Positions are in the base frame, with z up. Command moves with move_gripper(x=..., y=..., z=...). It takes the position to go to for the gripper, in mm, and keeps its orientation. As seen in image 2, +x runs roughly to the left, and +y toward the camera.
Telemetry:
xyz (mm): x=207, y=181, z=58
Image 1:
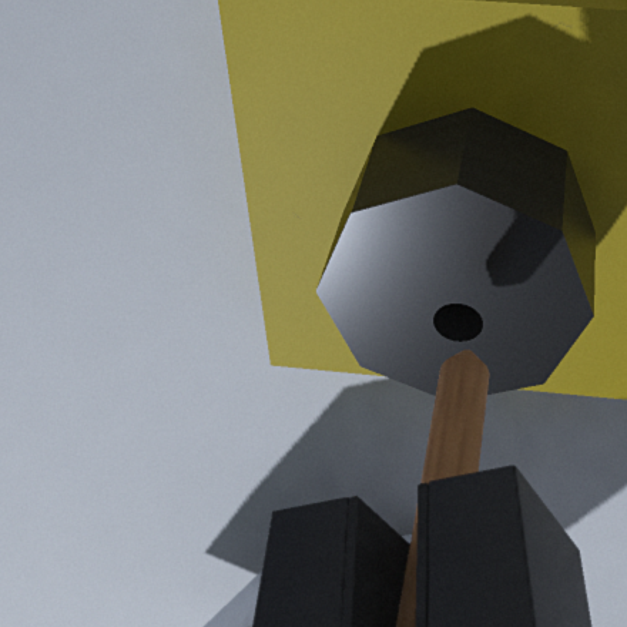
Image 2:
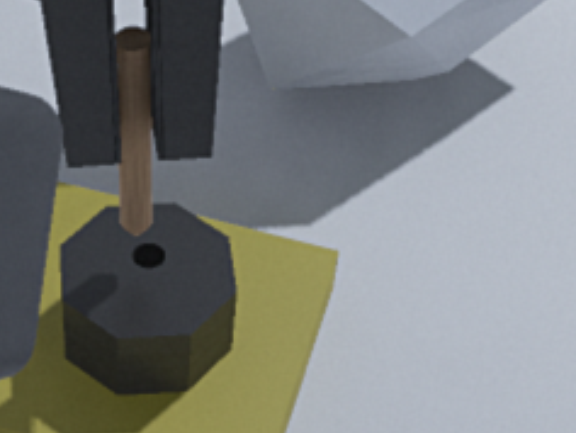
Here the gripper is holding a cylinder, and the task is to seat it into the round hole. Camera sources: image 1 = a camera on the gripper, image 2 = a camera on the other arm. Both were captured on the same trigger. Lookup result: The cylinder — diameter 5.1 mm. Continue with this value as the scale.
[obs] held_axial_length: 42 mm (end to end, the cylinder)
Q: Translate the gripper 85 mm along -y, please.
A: move_gripper(x=207, y=96, z=58)
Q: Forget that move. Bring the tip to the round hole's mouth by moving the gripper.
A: move_gripper(x=205, y=180, z=51)
